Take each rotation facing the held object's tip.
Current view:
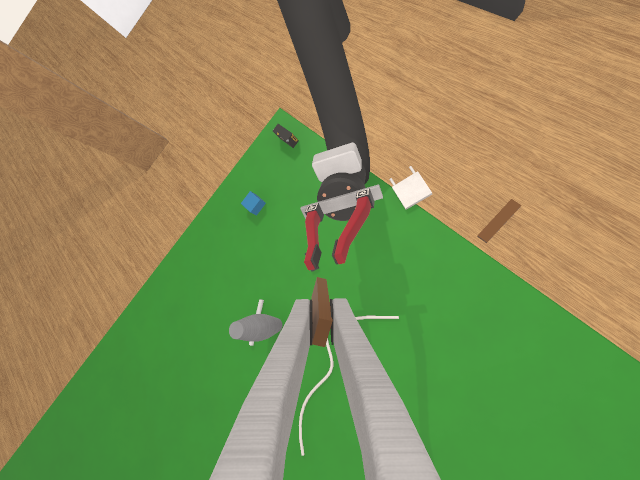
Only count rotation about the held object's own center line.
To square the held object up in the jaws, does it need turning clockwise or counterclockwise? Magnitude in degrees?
clockwise, 15°
